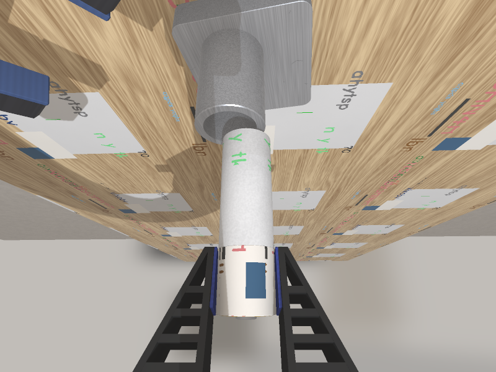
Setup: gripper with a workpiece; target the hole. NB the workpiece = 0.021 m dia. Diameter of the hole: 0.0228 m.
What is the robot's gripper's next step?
Shift the workpiece 7.2 mm left and 6.4 mm to the near side. Then push it straight in.
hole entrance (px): [230, 128]
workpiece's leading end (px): [246, 140]
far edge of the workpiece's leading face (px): [245, 152]
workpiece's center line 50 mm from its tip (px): [246, 256]
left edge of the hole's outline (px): [203, 127]
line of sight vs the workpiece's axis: 59°
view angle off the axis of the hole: 56°
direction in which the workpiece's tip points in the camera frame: [0.00, -0.93, 0.37]
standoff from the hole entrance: 2.2 mm
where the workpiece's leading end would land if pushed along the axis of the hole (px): [246, 136]
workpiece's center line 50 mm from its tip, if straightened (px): [246, 256]
